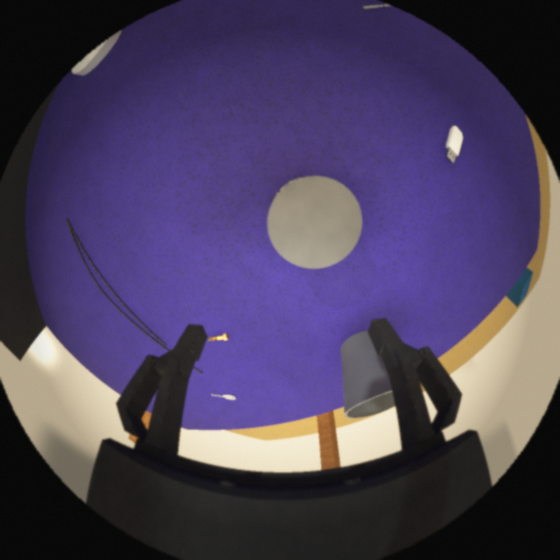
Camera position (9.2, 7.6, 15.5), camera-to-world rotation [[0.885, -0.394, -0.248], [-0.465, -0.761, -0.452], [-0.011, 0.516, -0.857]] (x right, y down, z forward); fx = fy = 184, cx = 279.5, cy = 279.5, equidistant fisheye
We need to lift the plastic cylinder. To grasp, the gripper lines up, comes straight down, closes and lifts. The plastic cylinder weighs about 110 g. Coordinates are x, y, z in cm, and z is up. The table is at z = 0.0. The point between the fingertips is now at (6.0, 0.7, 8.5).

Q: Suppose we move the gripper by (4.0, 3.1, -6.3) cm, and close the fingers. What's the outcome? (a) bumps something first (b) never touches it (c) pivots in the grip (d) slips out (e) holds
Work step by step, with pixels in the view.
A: Open fingertips: (249, 224) and (374, 223)
Their height above the table: 2.2 cm
Way in: clear.
The fingers overlap it by 1.4 cm from their tips.
Width at the pads: 6.5 cm
Once gripped, the pads press on it head-on.
Weight: about 110 g
Center of mass: (312, 219), 0.1 cm horizontally from the middle of where it's gripped
The pads can hold that.
Answer: e

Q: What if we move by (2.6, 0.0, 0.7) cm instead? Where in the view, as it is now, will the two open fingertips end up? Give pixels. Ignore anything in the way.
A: (237, 326) and (412, 315)

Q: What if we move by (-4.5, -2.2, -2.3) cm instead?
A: (194, 340) and (309, 342)

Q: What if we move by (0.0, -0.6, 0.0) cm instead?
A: (211, 336) and (370, 331)

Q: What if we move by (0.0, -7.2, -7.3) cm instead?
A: (270, 323) and (356, 319)

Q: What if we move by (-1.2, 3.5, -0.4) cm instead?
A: (157, 290) and (331, 285)

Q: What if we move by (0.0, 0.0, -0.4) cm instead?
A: (207, 325) and (367, 320)

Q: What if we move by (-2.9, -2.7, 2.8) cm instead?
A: (193, 395) and (343, 399)

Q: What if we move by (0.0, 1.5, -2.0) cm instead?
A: (201, 293) and (354, 289)
